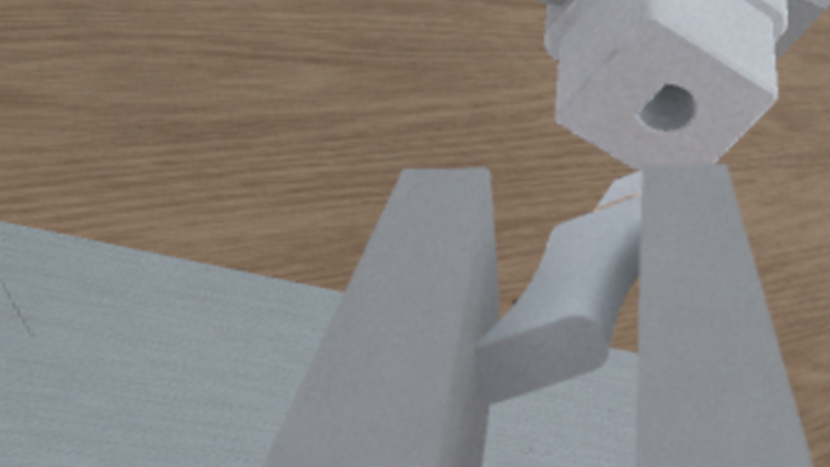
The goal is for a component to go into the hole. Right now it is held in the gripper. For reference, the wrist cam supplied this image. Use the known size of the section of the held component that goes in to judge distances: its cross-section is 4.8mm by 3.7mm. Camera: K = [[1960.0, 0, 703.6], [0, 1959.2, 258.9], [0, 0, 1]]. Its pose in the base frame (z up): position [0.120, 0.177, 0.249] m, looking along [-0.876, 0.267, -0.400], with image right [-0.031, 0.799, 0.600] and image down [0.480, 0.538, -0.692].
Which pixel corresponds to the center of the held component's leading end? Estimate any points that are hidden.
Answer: [641, 186]

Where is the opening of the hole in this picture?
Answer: [665, 109]

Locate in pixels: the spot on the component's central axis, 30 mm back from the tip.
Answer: [554, 326]

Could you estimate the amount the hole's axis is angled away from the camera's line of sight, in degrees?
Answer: 36.3 degrees

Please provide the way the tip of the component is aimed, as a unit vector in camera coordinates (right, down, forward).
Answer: [0.18, -0.37, 0.91]

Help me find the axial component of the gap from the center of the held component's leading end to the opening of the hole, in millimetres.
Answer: 13.2 mm

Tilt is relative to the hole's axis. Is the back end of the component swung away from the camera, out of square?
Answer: No

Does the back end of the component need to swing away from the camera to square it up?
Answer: Yes

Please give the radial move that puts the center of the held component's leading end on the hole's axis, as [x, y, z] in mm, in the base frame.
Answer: [-0.4, 2.6, 0.0]

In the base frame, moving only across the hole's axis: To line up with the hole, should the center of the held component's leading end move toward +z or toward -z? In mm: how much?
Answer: 0.0 mm

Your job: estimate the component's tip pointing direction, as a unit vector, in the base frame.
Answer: [-0.98, 0.19, -0.01]

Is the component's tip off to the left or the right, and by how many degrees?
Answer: The right, 11.4°

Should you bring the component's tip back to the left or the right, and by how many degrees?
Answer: The left, 11.4°

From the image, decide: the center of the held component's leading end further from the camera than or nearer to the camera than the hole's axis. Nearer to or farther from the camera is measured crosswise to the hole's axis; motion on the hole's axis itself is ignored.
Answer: nearer

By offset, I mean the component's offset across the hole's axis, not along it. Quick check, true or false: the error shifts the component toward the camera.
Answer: True

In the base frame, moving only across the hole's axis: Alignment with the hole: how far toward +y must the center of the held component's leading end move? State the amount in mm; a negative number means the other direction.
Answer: 2.6

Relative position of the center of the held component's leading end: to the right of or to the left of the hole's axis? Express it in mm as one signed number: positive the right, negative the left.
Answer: -2.1

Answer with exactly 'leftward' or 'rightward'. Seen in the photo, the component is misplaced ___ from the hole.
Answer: leftward

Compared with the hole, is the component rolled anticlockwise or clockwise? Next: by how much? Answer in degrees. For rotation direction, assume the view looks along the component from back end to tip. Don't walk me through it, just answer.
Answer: clockwise, 26.4 degrees

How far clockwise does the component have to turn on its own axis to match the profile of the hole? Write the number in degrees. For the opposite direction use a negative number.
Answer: -26.4

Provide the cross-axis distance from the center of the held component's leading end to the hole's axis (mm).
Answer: 2.6 mm
